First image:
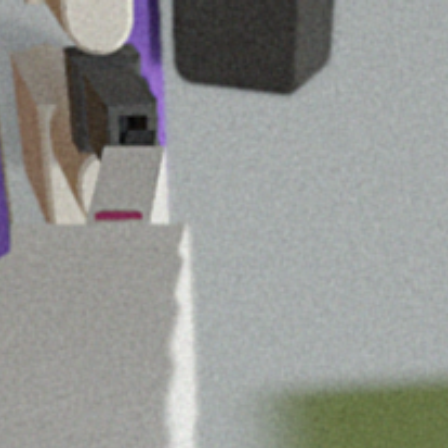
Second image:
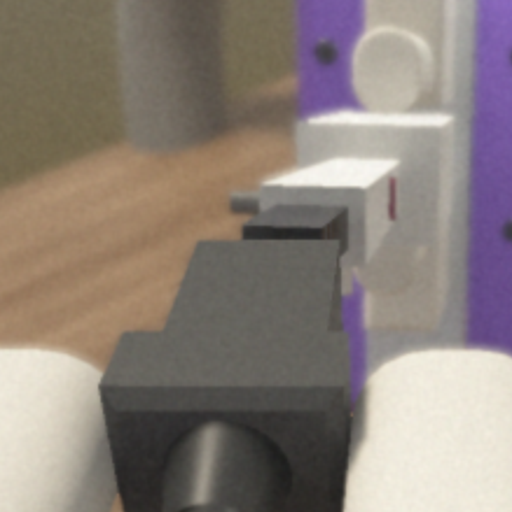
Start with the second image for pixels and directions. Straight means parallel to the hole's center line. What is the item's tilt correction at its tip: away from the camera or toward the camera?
The tip needs 14° away from the camera.
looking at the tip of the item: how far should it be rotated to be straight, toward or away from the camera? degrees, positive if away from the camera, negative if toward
+14°
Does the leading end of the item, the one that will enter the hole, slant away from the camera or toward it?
toward
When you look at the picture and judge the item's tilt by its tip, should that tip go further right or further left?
The tip should go further right.
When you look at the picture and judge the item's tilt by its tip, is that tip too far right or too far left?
The tip is too far left.
